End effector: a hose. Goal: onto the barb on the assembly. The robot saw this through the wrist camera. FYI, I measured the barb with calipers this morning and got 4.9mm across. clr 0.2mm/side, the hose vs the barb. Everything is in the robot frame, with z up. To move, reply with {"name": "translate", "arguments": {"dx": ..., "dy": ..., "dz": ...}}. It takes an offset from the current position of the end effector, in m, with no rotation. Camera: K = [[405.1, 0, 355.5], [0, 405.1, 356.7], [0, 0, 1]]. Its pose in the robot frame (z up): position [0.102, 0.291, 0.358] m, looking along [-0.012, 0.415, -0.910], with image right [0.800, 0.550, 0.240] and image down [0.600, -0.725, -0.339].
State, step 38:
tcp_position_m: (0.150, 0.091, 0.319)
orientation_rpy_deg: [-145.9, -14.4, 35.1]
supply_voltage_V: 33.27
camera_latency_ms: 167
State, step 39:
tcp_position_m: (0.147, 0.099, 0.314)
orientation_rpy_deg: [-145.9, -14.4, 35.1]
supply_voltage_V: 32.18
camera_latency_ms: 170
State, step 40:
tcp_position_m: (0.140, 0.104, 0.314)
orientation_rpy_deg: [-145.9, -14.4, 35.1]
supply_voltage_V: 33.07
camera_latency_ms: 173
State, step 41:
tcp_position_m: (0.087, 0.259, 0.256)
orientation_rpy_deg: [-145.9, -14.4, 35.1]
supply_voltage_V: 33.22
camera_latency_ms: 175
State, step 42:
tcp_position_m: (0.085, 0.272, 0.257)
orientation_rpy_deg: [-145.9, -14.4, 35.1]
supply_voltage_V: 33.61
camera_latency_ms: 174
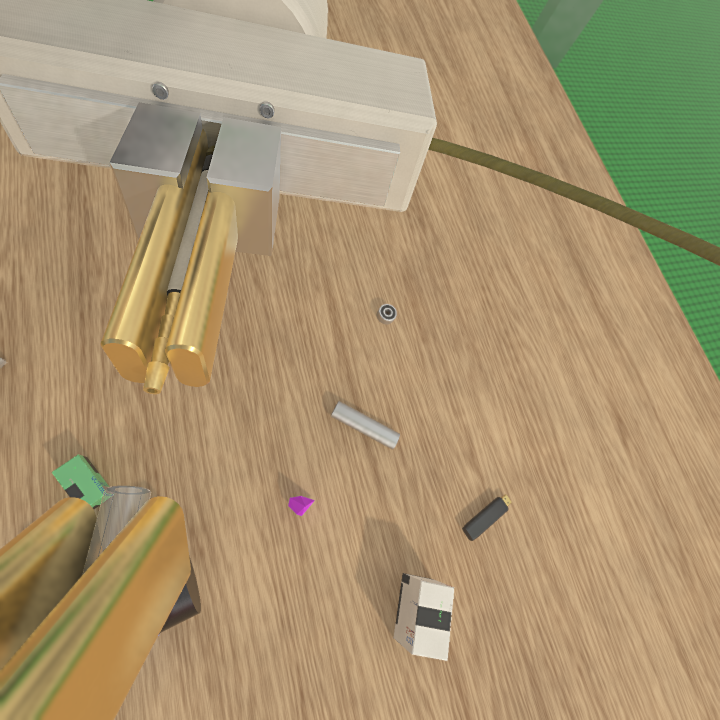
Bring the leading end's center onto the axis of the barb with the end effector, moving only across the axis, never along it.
{"name": "translate", "arguments": {"dx": 0.000, "dy": 0.000, "dz": 0.002}}

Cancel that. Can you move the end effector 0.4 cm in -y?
{"name": "translate", "arguments": {"dx": 0.000, "dy": -0.004, "dz": 0.000}}

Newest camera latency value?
174 ms
